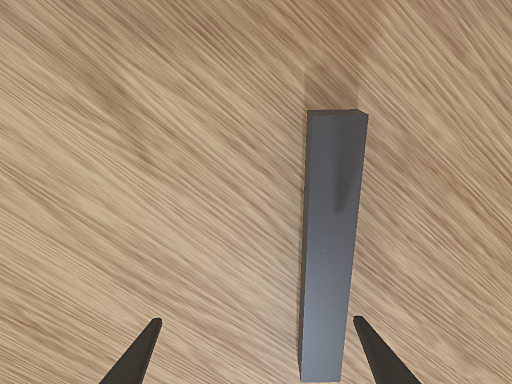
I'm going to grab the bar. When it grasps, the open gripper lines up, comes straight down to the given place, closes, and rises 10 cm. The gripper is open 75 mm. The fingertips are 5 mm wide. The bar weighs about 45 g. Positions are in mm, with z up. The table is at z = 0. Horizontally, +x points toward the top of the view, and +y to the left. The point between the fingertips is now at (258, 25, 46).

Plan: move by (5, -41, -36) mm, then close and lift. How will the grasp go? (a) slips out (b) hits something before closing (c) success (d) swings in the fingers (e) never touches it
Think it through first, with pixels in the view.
Open fingertips: (263, 258) and (417, 256)
Their height above the table: 10 mm
Way in: clear.
The fingers overlap it by 5 mm from their tips.
Width at the pads: 21 mm
Once gripped, the pads press on it head-on.
Weight: about 45 g
Center of mass: (325, 262), 4 mm horizontally from the middle of where it's gripped
The pads can hold that.
Answer: c

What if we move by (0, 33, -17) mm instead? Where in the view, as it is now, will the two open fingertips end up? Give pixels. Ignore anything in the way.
(96, 293) and (266, 291)

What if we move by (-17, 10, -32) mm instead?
(162, 302) and (312, 300)
